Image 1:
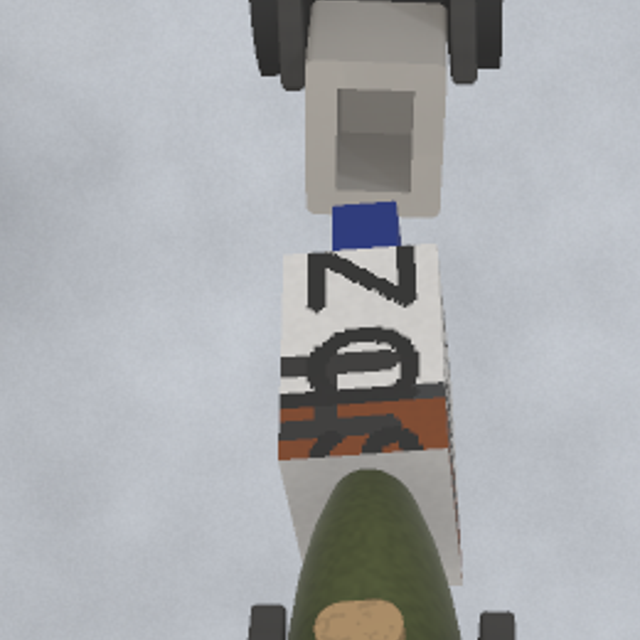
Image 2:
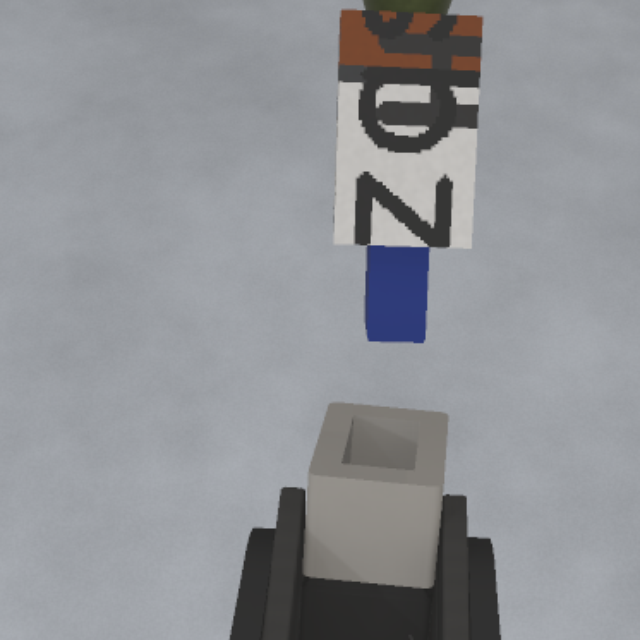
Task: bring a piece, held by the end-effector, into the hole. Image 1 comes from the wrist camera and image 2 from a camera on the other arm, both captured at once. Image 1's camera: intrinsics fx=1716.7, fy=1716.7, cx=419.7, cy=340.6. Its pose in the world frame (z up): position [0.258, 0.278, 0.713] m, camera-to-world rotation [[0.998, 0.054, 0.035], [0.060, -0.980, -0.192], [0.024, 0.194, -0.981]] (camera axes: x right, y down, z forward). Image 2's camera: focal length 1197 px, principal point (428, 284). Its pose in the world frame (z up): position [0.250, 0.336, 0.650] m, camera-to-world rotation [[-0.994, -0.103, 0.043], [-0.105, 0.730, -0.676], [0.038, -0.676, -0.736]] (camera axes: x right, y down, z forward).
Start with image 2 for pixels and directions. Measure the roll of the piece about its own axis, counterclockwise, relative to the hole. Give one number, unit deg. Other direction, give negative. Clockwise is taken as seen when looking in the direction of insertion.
7
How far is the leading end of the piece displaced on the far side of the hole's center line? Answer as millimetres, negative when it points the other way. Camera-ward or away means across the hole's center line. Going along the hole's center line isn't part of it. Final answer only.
4
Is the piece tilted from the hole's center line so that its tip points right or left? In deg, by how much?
Right, 2°
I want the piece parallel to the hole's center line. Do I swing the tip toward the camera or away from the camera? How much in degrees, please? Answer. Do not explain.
Away, 9°
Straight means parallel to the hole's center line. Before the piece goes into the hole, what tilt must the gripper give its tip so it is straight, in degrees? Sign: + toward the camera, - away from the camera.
-9°
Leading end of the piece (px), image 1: (369, 240)
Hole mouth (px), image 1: (374, 141)
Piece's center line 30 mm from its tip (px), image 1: (374, 510)
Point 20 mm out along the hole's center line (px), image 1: (367, 272)
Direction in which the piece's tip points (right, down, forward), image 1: [-0.03, -0.76, 0.65]
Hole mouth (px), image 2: (382, 441)
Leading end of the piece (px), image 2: (393, 332)
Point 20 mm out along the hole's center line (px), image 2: (397, 255)
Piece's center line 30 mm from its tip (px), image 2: (405, 34)
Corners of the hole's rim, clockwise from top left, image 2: (353, 415), (420, 421), (414, 470), (341, 463)
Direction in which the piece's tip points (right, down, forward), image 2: [-0.04, 0.99, 0.16]
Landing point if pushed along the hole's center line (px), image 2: (385, 426)
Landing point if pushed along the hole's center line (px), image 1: (373, 173)
